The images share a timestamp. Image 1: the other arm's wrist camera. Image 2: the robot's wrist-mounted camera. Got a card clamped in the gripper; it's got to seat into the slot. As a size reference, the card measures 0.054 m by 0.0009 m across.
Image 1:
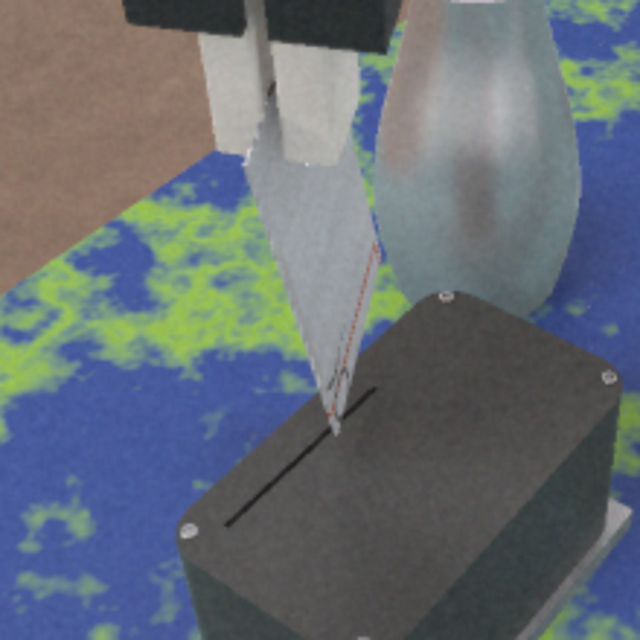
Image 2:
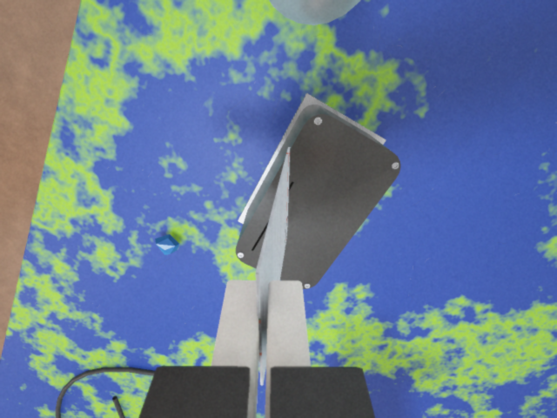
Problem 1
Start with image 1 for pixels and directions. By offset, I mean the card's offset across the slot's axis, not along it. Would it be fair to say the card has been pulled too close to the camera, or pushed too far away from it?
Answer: pushed
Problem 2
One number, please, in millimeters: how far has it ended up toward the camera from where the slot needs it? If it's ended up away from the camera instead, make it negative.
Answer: -18.9 mm
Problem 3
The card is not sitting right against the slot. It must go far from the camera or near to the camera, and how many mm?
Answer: Near to the camera, by 18.9 mm.
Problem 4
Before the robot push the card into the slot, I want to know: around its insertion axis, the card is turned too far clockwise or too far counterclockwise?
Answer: Too far counterclockwise
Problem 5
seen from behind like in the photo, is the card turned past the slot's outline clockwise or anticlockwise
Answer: anticlockwise
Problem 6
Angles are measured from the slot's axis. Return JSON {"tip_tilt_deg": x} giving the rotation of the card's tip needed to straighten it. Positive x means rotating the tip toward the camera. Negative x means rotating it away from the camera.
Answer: {"tip_tilt_deg": 6.5}
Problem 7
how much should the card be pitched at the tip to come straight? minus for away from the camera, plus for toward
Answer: +6.5°
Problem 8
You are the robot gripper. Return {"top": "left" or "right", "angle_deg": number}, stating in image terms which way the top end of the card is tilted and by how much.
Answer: {"top": "left", "angle_deg": 7.4}
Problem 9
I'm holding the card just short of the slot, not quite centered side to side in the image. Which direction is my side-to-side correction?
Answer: Leftward.
